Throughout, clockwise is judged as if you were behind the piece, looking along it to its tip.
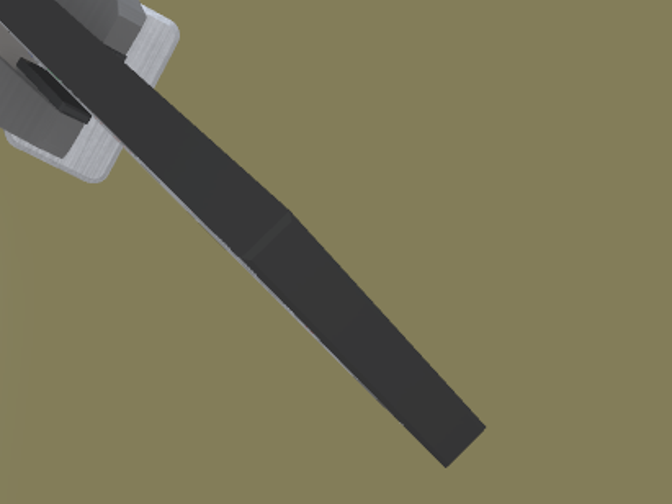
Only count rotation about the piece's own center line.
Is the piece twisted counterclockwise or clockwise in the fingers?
Counterclockwise

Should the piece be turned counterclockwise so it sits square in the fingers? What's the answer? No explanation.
No
